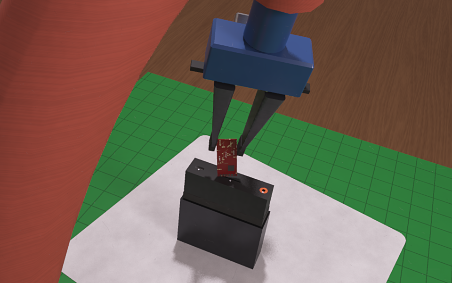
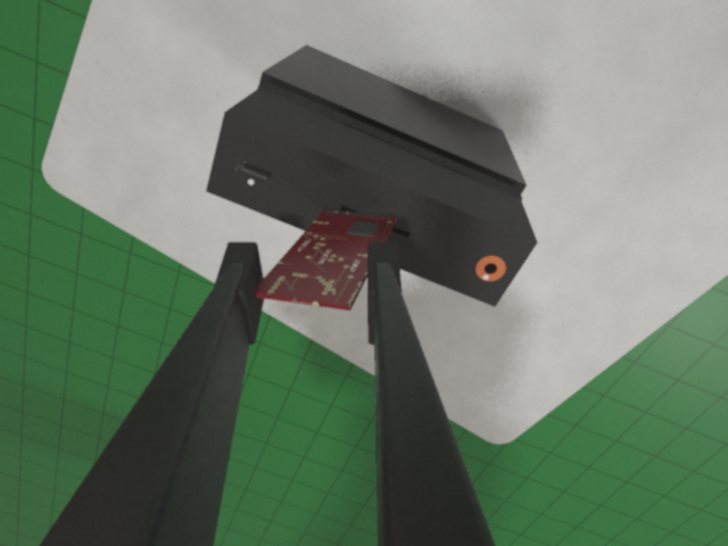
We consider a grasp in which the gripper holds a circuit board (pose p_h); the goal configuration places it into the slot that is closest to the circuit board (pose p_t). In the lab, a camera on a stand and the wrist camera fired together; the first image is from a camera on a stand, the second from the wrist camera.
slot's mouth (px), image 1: (231, 179)
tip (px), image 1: (227, 176)
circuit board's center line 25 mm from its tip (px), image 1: (227, 161)
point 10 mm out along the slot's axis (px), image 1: (232, 173)
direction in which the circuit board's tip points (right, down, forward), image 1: [0.02, 0.81, 0.59]
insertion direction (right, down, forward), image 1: [-0.11, 0.78, 0.62]
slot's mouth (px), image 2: (375, 221)
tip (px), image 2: (359, 214)
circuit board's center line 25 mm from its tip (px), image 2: (339, 243)
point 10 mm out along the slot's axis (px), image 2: (372, 234)
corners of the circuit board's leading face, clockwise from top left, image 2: (324, 209), (396, 216), (395, 220), (324, 213)
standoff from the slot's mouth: 2 mm
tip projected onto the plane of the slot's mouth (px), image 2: (360, 212)
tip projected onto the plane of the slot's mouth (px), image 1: (227, 177)

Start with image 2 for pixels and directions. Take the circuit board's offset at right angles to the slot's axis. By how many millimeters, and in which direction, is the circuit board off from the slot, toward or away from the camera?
2 mm toward the camera

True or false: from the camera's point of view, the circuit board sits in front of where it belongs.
True

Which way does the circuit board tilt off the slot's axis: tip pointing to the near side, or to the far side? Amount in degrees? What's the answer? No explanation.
1.0° to the far side

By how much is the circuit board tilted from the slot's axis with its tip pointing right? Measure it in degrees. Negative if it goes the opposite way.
+7.8

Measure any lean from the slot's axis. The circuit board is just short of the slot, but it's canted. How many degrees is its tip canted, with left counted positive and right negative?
-7.8°

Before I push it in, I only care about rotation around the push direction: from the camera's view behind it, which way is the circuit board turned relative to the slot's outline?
Counterclockwise

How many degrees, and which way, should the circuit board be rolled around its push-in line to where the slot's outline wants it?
21.2° clockwise.

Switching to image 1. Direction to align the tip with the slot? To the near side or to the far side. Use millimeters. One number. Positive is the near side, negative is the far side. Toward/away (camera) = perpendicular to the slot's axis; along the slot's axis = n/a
+3

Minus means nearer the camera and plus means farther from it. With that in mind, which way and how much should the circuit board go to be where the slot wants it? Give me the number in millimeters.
-3 mm
